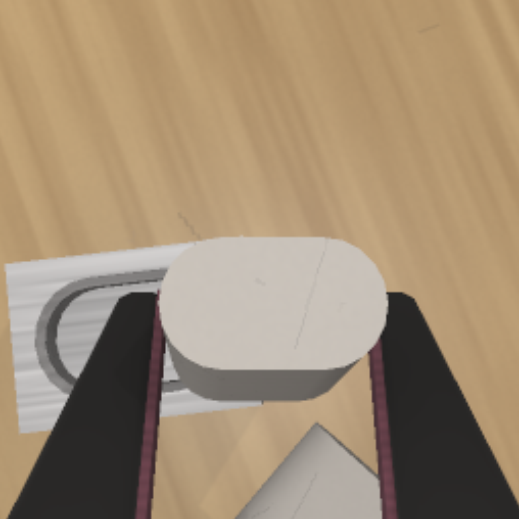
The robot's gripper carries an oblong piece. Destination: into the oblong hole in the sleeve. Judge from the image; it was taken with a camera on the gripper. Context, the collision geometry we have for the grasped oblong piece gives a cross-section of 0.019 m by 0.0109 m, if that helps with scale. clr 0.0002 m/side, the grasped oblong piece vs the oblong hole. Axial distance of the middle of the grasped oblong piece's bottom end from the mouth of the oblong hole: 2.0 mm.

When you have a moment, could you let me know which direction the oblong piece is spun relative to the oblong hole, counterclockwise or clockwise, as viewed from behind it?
Clockwise

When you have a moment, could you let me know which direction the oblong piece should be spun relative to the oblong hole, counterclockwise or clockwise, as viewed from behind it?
Counterclockwise

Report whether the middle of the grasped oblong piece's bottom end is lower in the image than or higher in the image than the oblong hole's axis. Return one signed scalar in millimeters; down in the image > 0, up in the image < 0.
2

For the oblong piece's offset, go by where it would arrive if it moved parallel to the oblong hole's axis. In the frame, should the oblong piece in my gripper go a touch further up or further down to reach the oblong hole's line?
up

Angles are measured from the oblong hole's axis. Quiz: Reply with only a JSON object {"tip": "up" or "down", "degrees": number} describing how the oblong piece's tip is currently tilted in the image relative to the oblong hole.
{"tip": "down", "degrees": 5.5}

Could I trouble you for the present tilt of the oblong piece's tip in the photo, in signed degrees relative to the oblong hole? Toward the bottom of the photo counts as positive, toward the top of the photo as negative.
+5.5°

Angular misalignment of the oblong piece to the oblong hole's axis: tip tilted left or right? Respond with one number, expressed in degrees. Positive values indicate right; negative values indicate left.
-2.8

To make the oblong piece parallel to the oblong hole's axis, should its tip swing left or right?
Right
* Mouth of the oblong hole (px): (132, 334)
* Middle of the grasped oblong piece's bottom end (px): (259, 349)
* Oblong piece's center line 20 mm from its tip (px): (264, 332)
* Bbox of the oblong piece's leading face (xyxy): [172, 298, 347, 401]
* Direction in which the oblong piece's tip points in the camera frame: [-0.03, 0.28, 0.96]
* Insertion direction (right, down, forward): [0.02, 0.19, 0.98]
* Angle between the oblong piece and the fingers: 39.9°
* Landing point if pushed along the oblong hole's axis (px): (260, 349)
